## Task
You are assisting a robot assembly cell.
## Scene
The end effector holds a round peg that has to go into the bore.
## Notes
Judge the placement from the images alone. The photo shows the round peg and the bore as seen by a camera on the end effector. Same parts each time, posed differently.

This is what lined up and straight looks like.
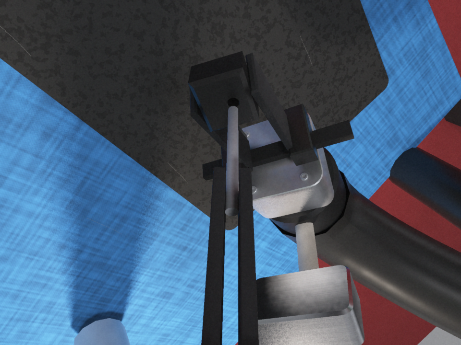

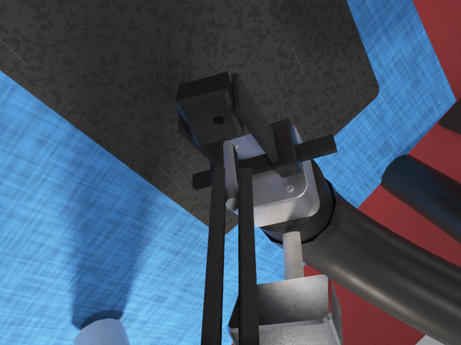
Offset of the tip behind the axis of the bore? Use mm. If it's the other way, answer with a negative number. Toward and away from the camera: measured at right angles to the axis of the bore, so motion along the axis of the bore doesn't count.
6.9
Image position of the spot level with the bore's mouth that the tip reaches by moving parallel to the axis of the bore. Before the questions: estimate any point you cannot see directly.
(228, 132)
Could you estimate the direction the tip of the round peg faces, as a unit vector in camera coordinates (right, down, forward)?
[-0.03, -0.41, 0.91]

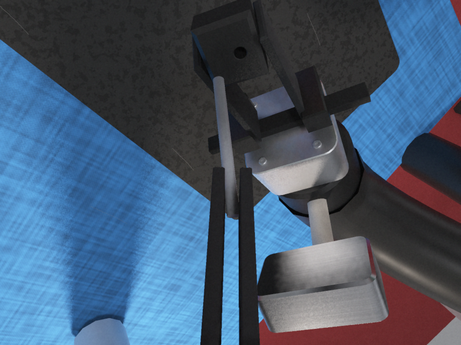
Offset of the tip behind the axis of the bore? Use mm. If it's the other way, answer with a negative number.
5.6
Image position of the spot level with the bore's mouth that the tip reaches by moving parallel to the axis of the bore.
(219, 65)
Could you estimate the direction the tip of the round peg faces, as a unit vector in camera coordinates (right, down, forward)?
[-0.10, -0.91, 0.40]

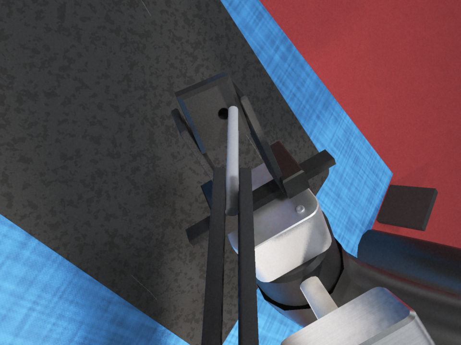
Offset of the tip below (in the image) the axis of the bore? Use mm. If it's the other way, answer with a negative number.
-1.8
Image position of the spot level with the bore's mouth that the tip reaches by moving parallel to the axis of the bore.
(232, 109)
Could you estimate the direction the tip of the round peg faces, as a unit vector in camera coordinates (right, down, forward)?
[0.01, -0.71, 0.70]

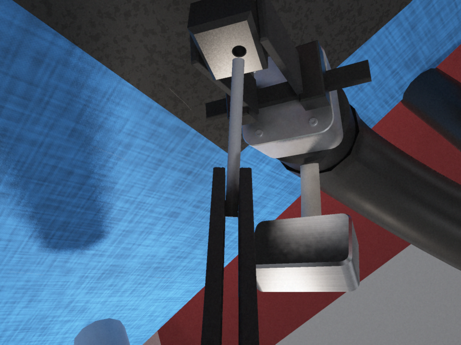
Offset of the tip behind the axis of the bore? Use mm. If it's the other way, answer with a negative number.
-6.6
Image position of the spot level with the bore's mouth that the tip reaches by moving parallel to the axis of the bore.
(239, 37)
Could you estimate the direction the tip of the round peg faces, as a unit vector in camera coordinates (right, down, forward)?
[0.05, -0.99, 0.15]
